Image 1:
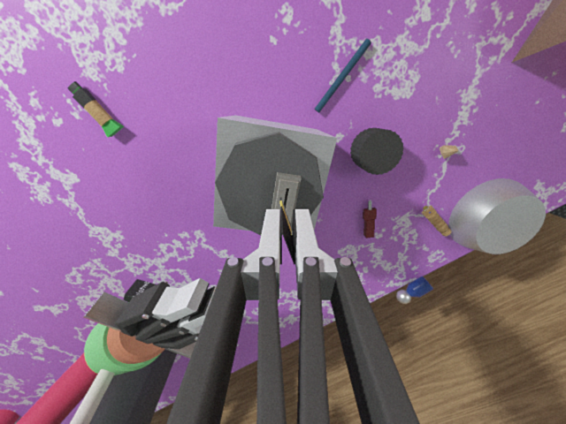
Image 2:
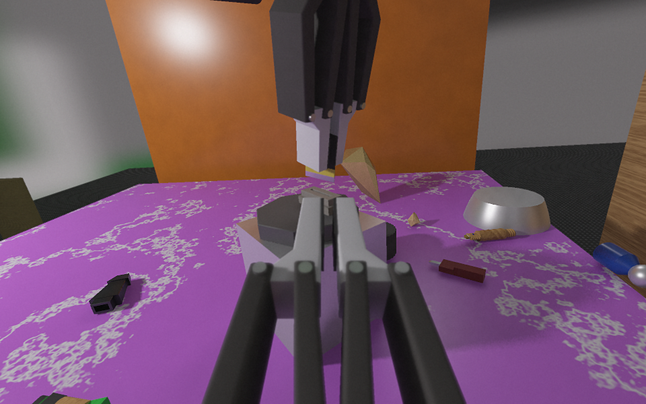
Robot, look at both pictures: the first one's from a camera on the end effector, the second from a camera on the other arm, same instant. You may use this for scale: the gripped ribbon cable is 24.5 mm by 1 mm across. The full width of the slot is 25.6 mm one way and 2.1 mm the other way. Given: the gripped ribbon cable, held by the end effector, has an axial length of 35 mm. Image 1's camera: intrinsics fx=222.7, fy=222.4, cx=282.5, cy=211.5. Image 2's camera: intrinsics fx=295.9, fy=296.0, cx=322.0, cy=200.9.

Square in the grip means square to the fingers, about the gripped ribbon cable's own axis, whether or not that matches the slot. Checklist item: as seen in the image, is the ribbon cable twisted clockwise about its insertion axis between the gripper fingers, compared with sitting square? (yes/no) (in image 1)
No
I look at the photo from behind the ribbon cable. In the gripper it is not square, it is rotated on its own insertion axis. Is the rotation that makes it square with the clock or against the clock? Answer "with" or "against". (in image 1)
with
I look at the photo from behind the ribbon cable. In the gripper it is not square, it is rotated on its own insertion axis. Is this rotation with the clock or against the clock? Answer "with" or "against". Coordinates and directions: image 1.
against
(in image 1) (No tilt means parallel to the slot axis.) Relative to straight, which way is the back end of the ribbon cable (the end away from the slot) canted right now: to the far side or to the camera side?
Far side
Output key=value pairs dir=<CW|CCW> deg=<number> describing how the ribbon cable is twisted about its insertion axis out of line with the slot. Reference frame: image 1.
dir=CCW deg=26
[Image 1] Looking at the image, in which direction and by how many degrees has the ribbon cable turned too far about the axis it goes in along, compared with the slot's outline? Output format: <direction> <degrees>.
counterclockwise 26
